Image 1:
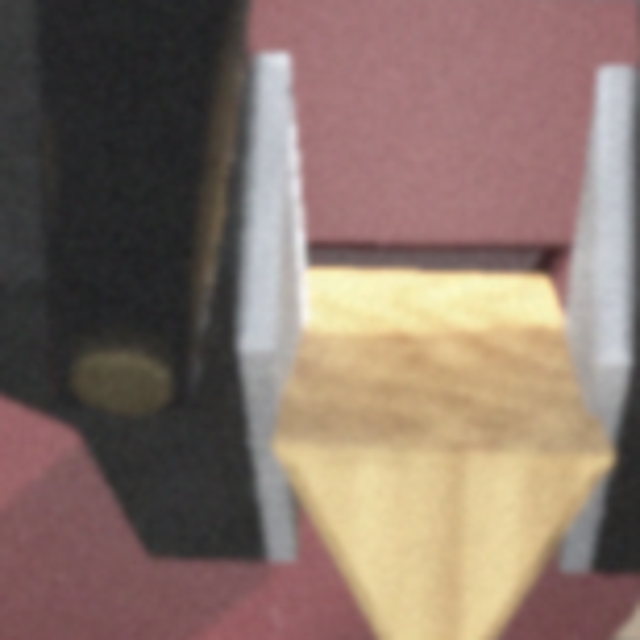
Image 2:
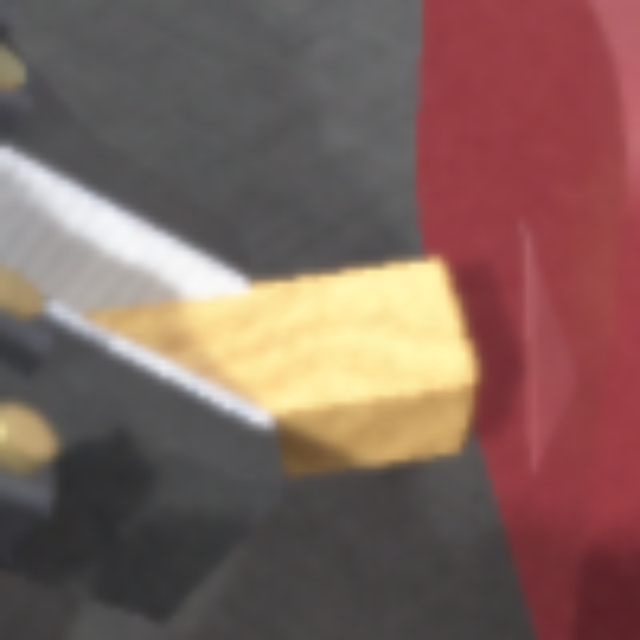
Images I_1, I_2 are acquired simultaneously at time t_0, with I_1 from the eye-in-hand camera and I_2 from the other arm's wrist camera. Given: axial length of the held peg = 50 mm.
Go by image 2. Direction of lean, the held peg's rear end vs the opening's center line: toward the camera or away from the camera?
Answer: Away

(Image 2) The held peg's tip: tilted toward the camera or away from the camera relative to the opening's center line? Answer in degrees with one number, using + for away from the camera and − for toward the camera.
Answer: -3

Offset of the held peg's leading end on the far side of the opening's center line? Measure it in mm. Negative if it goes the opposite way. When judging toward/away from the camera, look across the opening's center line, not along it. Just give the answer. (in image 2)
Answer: -0.2

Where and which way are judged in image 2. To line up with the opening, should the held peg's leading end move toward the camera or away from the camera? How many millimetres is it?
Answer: Away, 0.2 mm

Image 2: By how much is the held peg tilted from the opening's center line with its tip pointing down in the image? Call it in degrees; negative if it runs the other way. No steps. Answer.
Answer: -4

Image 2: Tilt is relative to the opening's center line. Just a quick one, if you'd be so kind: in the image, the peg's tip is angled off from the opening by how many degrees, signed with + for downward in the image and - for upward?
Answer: -4°
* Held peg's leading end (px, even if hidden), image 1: (425, 343)
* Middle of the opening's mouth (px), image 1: (422, 335)
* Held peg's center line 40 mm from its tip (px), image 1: (436, 498)
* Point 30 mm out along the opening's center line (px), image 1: (424, 388)
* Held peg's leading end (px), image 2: (466, 364)
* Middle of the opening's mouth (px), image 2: (542, 359)
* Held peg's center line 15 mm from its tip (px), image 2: (281, 390)
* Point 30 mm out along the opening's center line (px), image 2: (172, 383)
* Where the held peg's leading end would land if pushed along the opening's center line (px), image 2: (543, 358)
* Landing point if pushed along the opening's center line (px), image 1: (424, 333)
